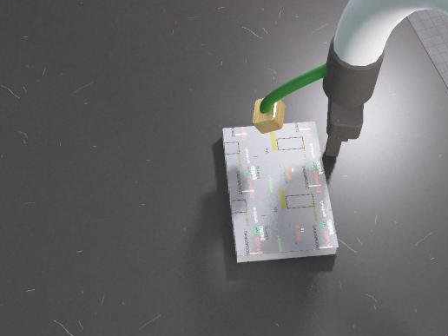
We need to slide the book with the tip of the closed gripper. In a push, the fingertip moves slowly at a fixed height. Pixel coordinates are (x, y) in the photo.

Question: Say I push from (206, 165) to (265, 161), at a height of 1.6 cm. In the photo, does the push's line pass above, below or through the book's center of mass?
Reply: Above it

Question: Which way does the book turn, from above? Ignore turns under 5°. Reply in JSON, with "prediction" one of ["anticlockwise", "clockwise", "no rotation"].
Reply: {"prediction": "clockwise"}
